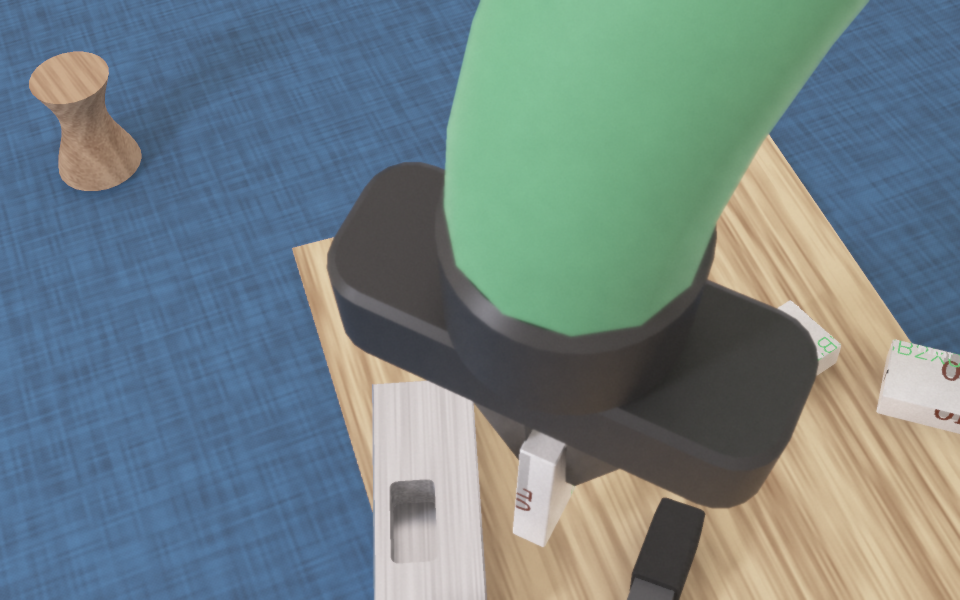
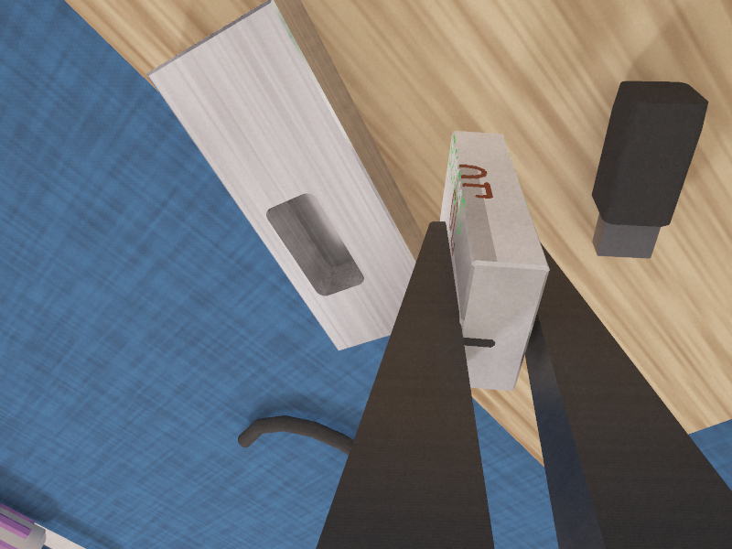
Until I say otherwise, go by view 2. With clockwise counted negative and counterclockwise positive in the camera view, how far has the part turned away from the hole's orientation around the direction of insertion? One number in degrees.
-30°

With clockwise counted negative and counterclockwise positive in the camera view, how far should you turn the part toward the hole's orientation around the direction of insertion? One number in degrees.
+30°

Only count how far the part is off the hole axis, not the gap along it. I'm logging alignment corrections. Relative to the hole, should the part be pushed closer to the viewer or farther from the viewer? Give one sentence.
It should be pushed farther from the viewer.

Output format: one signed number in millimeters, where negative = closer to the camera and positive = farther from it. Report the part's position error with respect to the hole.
-26.9

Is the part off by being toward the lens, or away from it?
Toward the lens, 26.9 mm.

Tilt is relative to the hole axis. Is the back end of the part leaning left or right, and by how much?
Right, 4°

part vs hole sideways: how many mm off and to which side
35.1 mm, right
